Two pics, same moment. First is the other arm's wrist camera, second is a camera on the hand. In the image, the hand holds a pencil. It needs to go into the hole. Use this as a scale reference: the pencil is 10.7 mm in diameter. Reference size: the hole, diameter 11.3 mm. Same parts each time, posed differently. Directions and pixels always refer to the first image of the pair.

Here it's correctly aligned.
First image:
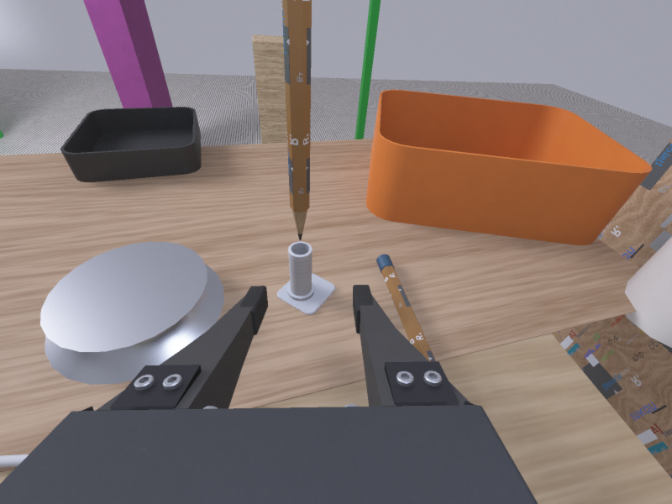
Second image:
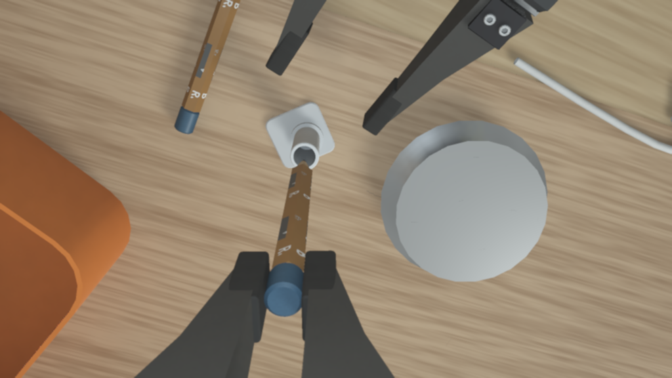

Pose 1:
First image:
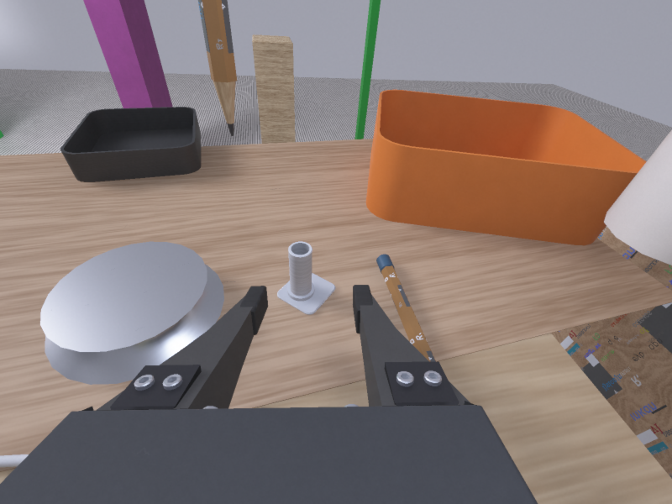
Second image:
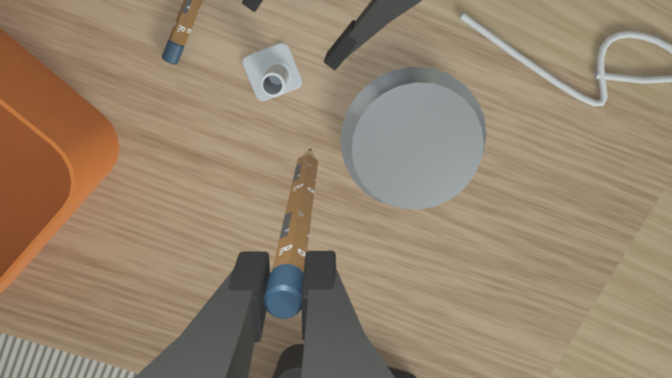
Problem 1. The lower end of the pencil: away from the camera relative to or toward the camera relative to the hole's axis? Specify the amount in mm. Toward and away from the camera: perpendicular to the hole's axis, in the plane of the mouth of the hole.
8.0 mm away
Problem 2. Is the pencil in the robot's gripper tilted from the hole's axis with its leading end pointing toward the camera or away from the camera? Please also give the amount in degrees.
2 degrees toward
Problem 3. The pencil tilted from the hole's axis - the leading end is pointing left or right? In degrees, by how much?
0 degrees
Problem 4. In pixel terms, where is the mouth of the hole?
(300, 248)
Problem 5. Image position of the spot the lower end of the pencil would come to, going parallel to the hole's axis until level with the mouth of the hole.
(249, 244)

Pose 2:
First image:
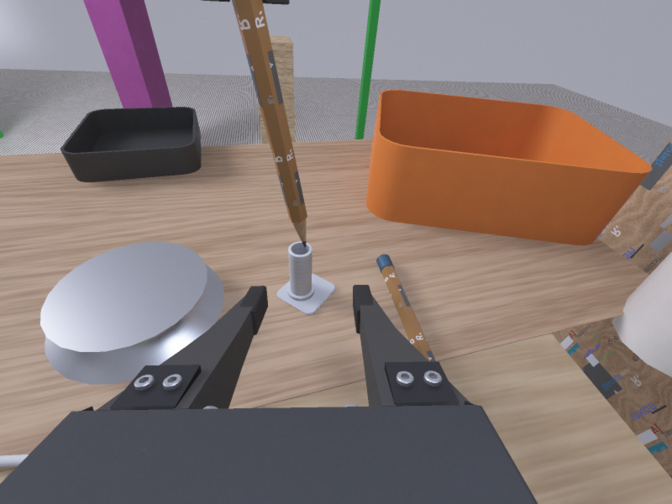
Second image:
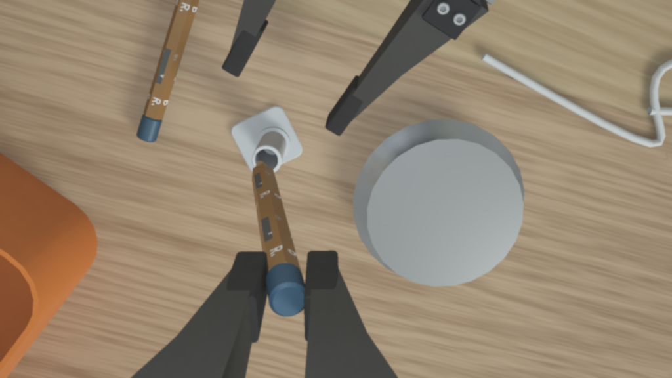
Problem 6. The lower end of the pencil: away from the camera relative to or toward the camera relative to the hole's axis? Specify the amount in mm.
1.5 mm away
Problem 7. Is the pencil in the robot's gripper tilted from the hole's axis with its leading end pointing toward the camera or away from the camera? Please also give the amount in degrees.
2 degrees away
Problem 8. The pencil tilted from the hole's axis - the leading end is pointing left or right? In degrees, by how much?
10 degrees right
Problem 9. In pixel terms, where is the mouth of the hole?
(300, 248)
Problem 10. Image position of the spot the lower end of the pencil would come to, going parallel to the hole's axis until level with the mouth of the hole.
(305, 247)

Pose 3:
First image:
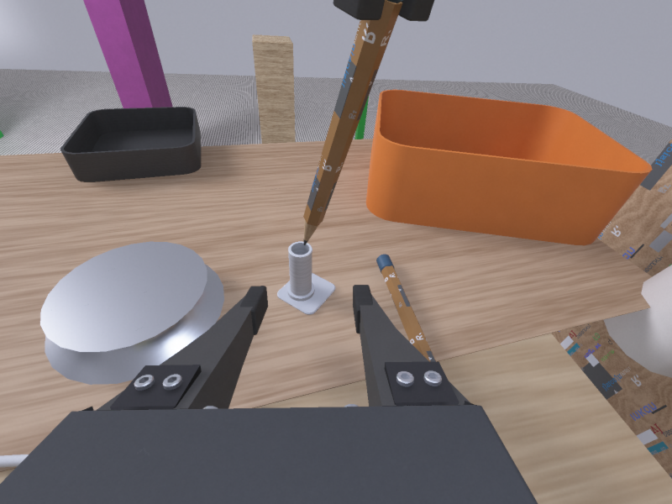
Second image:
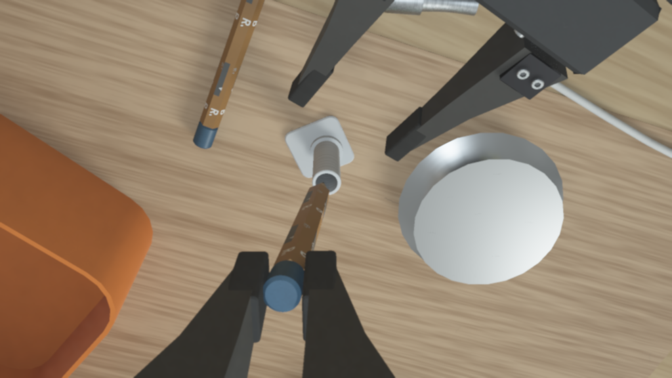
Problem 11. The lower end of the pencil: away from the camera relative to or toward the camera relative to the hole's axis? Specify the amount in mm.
1.1 mm toward
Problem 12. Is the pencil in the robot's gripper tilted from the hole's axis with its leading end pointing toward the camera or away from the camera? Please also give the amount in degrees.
12 degrees away
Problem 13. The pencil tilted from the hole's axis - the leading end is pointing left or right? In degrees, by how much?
11 degrees left
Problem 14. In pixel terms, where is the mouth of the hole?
(300, 248)
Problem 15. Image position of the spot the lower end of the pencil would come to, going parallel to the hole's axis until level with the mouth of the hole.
(304, 249)

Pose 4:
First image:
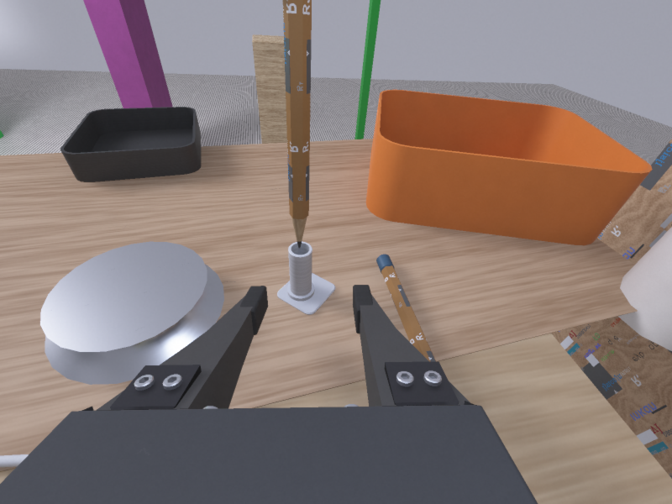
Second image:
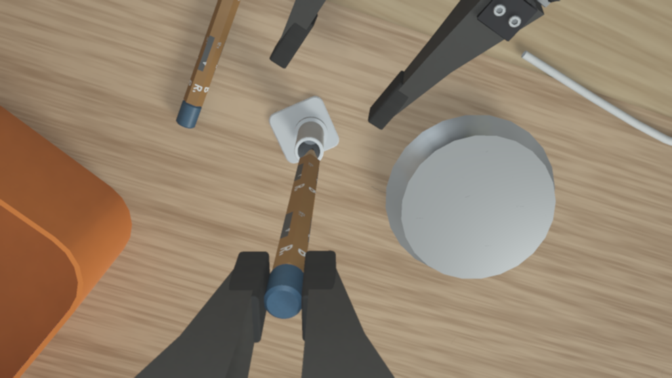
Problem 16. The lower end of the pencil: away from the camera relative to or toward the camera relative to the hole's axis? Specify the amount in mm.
2.6 mm toward
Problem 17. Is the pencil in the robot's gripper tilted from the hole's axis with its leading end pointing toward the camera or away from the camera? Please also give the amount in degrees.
3 degrees toward
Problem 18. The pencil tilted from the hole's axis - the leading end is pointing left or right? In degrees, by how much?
0 degrees
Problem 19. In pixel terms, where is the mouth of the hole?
(300, 248)
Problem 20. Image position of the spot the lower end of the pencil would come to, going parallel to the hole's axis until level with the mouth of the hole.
(299, 251)

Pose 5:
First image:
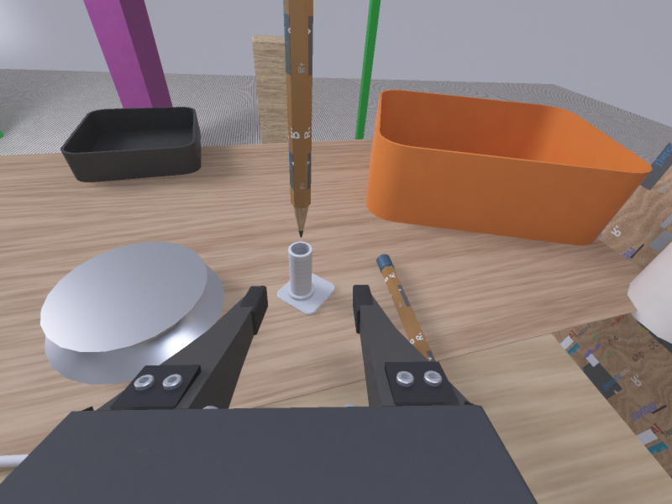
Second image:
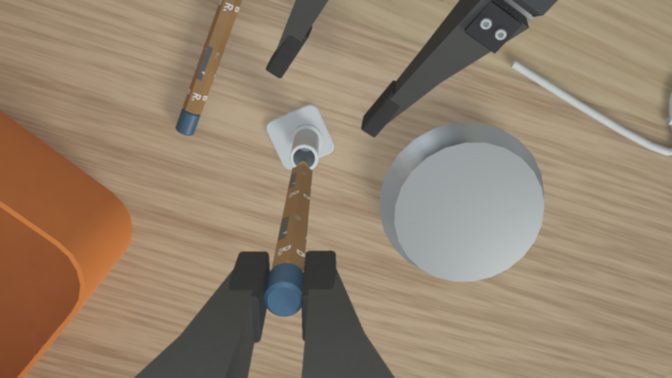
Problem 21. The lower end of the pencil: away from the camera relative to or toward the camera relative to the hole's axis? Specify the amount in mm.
1.9 mm toward
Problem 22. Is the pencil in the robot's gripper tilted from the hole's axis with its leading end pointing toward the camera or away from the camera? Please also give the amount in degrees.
0 degrees
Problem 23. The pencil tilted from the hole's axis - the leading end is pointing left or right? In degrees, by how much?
0 degrees
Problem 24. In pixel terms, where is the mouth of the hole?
(300, 248)
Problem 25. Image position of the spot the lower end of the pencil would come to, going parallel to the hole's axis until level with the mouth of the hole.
(301, 250)
